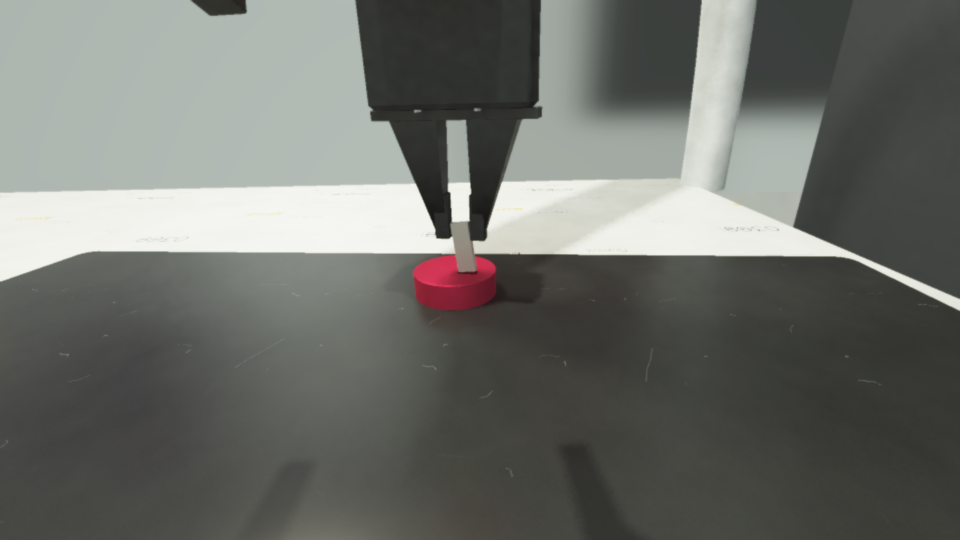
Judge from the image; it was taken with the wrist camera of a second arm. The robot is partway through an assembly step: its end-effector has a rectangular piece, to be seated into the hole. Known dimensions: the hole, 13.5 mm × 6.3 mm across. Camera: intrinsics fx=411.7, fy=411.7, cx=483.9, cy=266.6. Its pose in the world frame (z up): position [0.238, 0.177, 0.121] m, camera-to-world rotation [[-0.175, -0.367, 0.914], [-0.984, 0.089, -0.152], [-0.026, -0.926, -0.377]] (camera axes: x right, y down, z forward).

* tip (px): (467,270)
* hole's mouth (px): (467,271)
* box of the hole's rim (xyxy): [456, 269, 478, 274]
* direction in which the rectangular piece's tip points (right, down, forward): [0.14, 0.93, 0.35]
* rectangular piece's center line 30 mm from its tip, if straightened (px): (465,226)
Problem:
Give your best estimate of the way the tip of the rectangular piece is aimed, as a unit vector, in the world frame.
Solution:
[-0.05, -0.11, -0.99]
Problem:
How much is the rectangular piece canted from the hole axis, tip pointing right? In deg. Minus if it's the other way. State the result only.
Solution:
7
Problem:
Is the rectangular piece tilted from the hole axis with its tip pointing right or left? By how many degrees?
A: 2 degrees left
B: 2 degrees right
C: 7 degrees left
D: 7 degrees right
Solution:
D
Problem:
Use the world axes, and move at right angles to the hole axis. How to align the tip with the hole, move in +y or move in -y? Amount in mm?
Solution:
+y, 0.3 mm
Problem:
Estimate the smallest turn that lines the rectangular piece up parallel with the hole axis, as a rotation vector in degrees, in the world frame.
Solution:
[6, -3, 0]
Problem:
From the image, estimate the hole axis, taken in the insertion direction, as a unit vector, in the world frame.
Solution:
[0.00, 0.00, -1.00]
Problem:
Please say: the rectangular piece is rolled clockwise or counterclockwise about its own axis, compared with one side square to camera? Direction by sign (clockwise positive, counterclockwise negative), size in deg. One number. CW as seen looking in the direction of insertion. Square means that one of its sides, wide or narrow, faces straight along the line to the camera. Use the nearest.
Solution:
19
